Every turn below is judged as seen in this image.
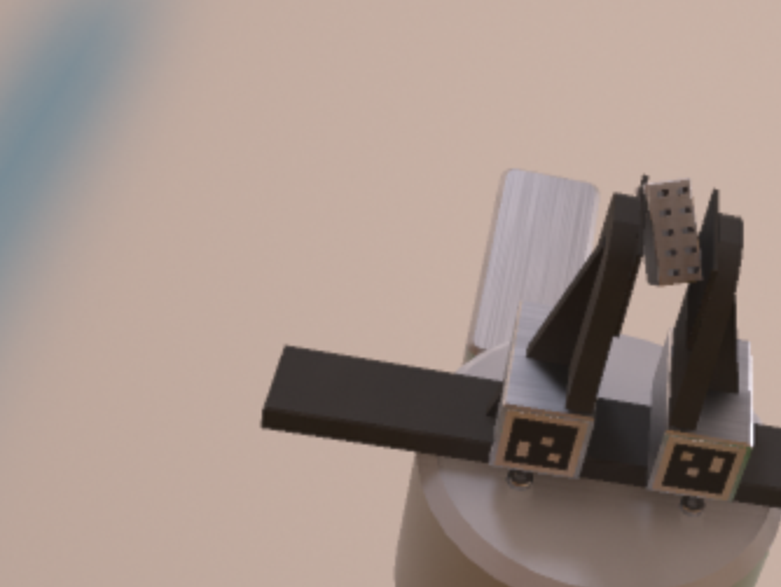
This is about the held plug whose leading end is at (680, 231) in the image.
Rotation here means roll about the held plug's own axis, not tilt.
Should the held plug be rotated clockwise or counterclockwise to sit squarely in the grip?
clockwise

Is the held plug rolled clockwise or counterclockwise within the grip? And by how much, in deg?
counterclockwise, 19 degrees
